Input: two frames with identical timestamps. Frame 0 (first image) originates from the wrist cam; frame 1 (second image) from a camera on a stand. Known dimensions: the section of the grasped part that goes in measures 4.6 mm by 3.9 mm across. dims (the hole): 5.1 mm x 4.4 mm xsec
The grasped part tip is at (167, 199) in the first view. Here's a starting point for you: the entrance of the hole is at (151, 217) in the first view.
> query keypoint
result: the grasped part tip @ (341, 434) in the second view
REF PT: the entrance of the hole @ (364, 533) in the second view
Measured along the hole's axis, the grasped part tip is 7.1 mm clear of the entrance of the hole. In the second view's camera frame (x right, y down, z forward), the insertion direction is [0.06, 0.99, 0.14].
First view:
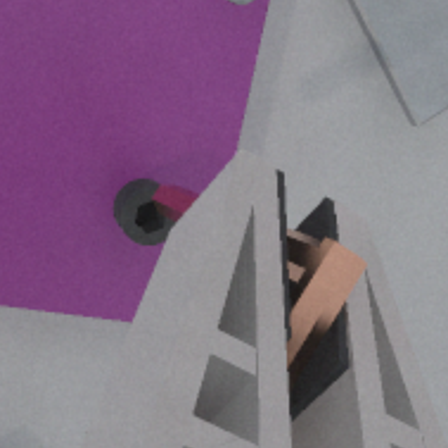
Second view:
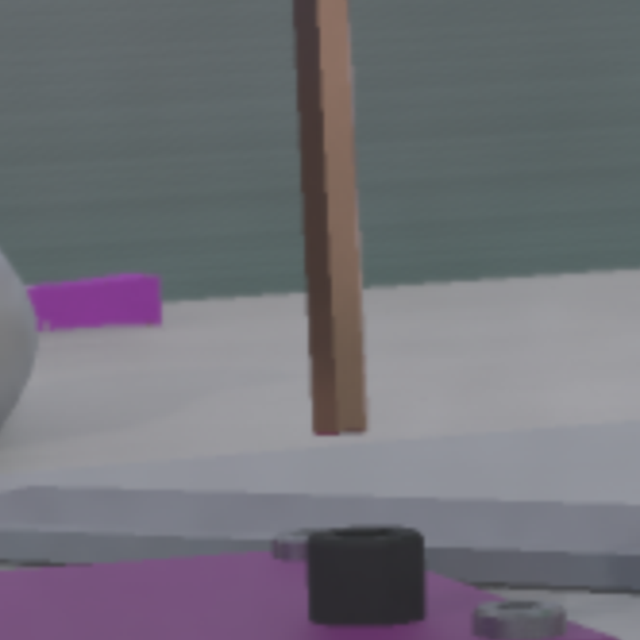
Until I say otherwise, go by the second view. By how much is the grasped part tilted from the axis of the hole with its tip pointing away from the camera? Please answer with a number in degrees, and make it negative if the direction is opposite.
-6

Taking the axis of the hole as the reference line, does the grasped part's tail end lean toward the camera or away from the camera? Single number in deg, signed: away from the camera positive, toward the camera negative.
6

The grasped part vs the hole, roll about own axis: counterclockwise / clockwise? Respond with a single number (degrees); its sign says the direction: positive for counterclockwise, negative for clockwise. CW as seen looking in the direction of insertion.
-24

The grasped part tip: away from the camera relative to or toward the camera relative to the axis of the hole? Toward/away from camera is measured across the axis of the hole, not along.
Away

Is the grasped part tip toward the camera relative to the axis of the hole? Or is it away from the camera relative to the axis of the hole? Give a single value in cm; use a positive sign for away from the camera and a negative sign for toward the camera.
0.39

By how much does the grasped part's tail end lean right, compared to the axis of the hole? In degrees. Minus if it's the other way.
-1
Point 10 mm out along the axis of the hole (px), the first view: (167, 233)
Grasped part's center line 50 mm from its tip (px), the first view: (305, 259)
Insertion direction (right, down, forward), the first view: [-0.30, -0.13, 0.95]
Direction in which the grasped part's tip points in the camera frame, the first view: [-0.33, -0.04, 0.94]
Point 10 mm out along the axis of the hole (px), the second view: (360, 400)
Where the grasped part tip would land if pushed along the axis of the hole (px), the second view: (343, 527)
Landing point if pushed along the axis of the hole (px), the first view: (155, 188)
